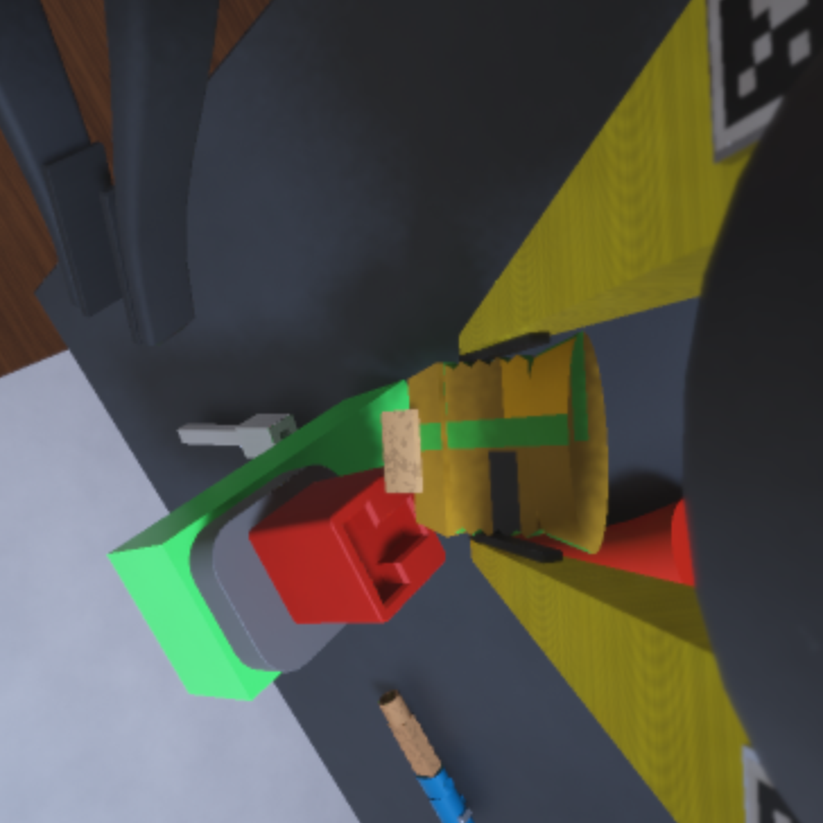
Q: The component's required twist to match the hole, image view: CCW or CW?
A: CCW
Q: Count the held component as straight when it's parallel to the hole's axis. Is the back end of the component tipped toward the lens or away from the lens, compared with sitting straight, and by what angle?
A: Away from the lens, 3°
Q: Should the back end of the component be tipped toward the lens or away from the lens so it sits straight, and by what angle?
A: Toward the lens, 3°
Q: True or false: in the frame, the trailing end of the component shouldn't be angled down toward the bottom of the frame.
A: True
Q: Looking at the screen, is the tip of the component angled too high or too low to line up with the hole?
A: Too high
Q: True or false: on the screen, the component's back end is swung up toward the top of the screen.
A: False
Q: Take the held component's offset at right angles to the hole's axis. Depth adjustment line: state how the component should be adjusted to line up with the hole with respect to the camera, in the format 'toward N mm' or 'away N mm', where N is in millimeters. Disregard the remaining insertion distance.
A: toward 6.2 mm
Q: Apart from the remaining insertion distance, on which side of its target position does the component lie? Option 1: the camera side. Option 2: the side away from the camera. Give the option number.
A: 2
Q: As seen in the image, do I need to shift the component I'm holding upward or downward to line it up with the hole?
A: downward
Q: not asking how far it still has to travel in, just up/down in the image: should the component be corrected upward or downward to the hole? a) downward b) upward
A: a
